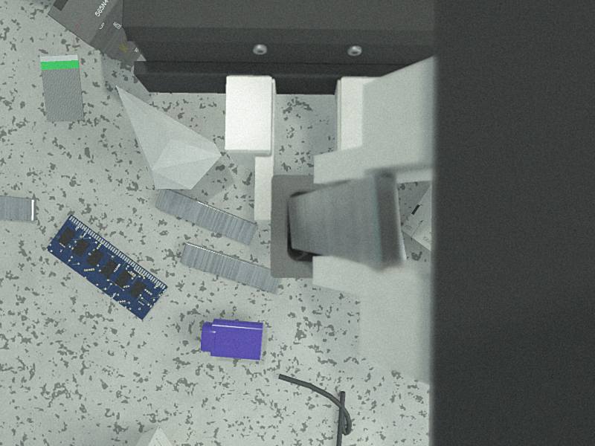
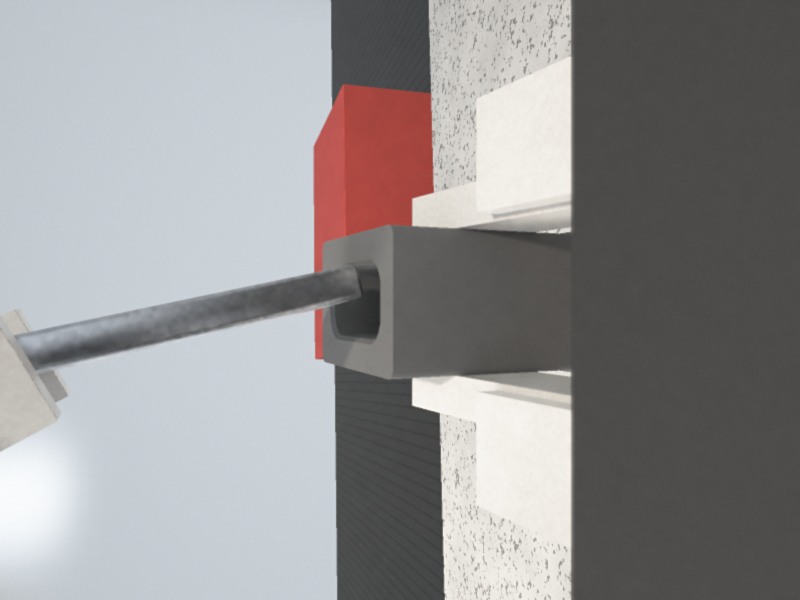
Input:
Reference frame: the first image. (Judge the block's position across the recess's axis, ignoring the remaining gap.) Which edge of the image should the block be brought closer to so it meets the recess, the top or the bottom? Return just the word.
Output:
bottom
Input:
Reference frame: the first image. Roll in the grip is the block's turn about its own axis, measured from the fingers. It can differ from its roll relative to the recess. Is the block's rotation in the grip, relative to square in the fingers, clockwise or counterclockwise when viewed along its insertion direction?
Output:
Counterclockwise
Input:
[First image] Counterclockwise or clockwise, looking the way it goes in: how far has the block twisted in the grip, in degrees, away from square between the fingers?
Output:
counterclockwise, 5.6 degrees
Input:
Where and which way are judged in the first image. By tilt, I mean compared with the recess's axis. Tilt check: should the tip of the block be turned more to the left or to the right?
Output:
right
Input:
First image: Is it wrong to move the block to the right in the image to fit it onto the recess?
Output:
No
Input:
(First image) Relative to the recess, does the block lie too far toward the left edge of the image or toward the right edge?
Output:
It lies too far toward the left edge.
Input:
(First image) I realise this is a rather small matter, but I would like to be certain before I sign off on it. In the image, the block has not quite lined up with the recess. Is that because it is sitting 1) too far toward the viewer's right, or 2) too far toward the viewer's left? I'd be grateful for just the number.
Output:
2
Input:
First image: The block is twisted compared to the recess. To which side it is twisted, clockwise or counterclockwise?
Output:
Counterclockwise
